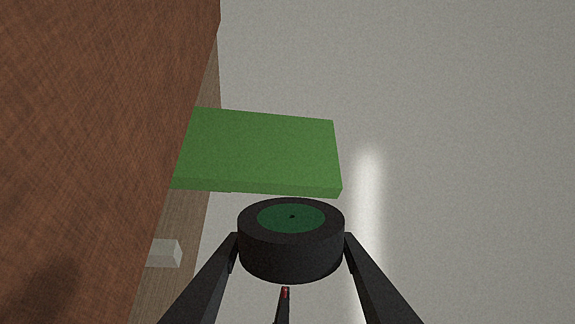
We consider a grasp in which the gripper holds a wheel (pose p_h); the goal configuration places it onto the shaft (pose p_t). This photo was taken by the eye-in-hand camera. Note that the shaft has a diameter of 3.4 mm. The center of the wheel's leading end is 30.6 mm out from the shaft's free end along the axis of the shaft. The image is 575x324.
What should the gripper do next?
Swing the wheel's back end 5.2° right and 6.8° closer to the camera, pivoting on its leading end. Move the wheel 1.6 mm left and 4.6 mm farther from the camera. Then guide it straight on.
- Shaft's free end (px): (284,287)
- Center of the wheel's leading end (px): (290,251)
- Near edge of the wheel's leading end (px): (286,285)
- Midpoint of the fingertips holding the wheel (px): (290,235)
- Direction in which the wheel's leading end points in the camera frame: [0.00, 0.97, 0.25]
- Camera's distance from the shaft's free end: 18.8 cm
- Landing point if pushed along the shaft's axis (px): (286,294)
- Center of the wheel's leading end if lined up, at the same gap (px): (288,246)
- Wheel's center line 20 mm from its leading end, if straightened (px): (294,220)
